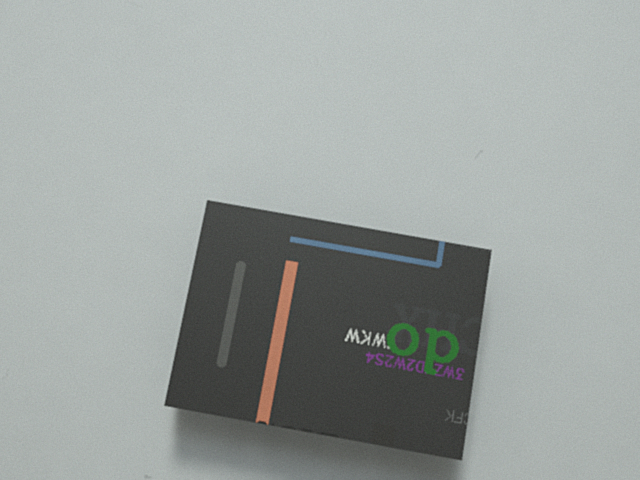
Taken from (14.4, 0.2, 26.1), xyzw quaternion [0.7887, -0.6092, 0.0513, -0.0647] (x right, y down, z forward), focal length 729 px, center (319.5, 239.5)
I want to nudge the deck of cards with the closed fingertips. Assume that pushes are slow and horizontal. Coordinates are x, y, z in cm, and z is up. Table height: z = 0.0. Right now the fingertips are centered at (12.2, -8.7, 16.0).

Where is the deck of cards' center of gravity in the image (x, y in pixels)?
(330, 327)
